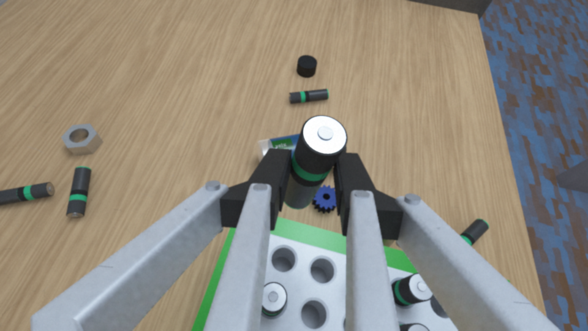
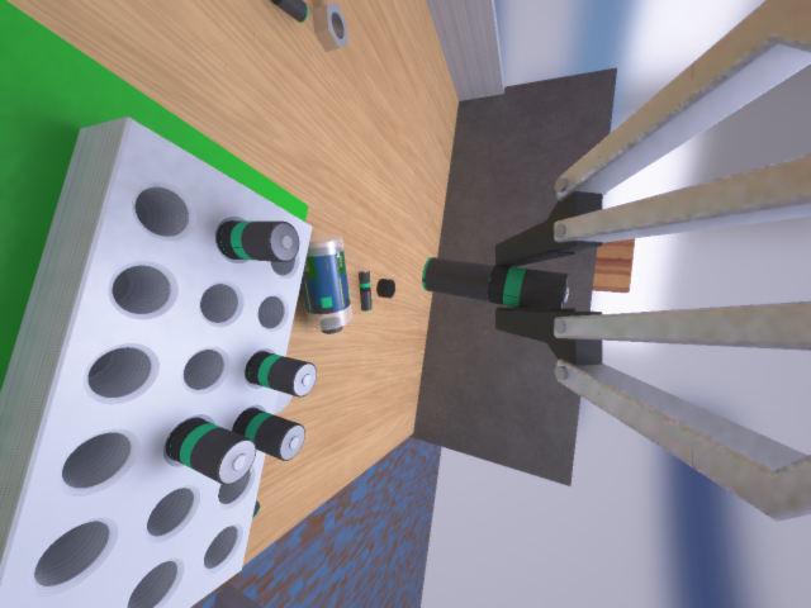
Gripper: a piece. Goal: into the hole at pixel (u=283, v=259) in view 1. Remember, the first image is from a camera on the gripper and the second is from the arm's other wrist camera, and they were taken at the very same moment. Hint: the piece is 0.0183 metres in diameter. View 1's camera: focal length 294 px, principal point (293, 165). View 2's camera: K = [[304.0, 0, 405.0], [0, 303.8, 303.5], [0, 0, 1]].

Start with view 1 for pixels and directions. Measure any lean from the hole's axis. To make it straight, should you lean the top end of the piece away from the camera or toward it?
away
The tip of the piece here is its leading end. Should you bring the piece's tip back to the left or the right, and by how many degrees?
The right, 5°
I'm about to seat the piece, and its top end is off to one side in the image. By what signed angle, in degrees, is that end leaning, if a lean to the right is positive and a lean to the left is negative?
5°
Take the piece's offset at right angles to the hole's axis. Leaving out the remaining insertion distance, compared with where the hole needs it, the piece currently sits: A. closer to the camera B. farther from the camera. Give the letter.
B
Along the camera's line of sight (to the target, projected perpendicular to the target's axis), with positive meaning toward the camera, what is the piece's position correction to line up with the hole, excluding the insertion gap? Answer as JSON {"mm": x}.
{"mm": 17.9}
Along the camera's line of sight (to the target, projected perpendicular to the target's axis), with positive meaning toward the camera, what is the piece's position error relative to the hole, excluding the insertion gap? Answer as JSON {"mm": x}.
{"mm": -17.9}
